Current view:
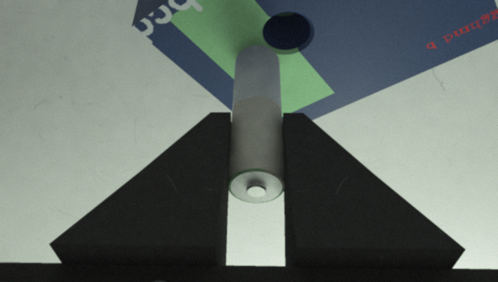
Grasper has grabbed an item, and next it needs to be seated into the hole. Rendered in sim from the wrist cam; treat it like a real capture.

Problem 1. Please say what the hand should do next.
Tilt the item's back end 6° farther from the camera, pivoting on its tip. Shift the item 10 mm right and 9 mm closer to the camera. Then slide it straight in.

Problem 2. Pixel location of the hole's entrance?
(286, 34)

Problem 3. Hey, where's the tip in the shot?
(257, 62)

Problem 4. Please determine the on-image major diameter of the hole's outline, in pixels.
49

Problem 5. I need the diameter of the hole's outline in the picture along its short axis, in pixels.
38

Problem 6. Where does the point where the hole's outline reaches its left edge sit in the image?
(262, 35)

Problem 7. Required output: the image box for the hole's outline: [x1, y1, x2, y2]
[262, 14, 310, 52]

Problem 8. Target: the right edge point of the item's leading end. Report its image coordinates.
(279, 61)

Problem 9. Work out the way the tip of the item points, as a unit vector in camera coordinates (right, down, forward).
[0.02, -0.74, 0.67]

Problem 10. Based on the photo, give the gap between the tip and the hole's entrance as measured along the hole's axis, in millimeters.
2

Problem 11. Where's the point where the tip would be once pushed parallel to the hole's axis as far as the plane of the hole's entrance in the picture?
(257, 58)
